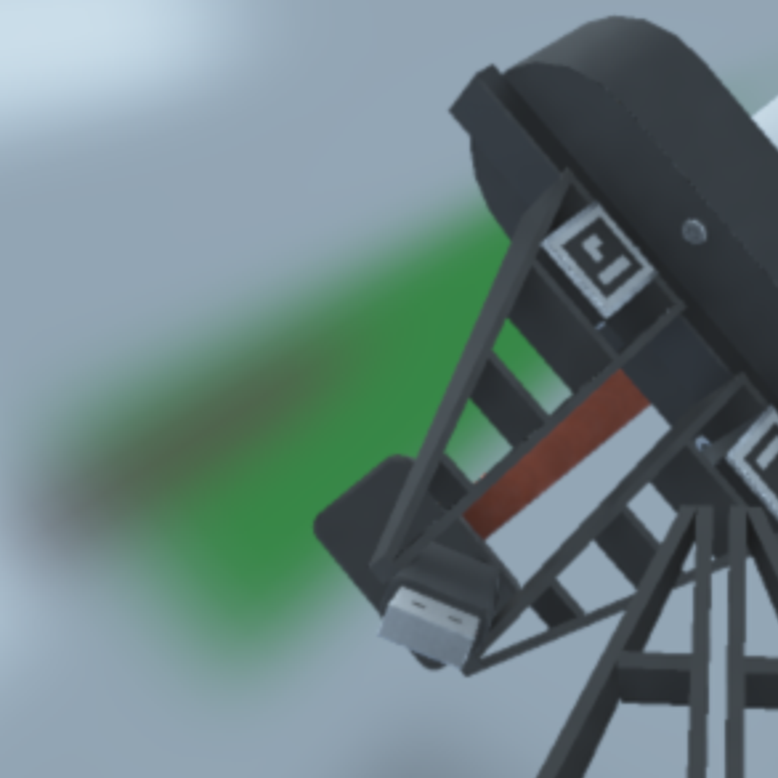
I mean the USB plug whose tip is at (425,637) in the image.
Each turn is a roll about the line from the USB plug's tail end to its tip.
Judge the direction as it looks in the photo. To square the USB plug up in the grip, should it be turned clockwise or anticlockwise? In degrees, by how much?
26° clockwise
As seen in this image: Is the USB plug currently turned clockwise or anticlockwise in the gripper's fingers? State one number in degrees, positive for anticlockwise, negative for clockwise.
+26
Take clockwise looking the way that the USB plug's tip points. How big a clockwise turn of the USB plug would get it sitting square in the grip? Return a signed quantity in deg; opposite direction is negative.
-26
